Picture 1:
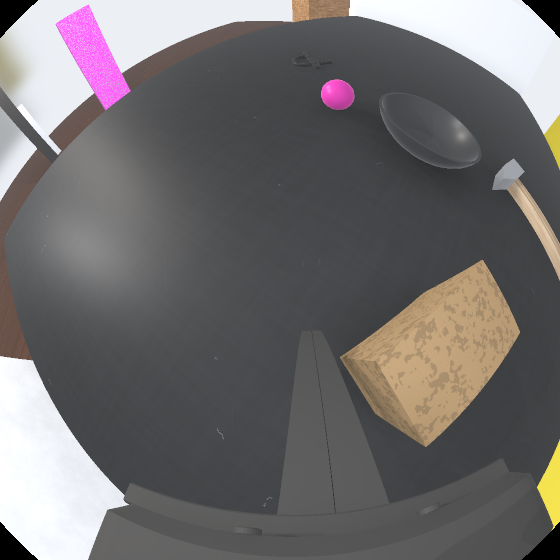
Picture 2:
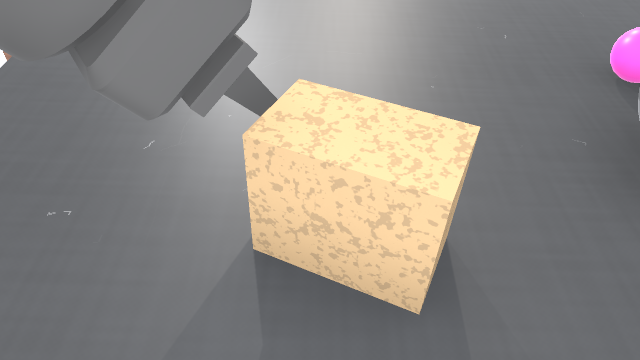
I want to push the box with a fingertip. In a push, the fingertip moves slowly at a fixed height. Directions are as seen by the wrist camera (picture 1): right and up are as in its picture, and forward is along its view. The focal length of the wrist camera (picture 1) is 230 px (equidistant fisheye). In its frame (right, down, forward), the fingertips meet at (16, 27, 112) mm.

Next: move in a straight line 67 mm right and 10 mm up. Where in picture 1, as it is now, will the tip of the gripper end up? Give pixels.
(425, 309)

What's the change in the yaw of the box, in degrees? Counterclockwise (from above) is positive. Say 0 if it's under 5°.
-18

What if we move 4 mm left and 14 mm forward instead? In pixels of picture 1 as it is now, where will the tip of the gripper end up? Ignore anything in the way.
(300, 329)

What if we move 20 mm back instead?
(317, 345)

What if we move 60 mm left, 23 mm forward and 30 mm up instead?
(205, 274)

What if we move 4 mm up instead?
(311, 326)
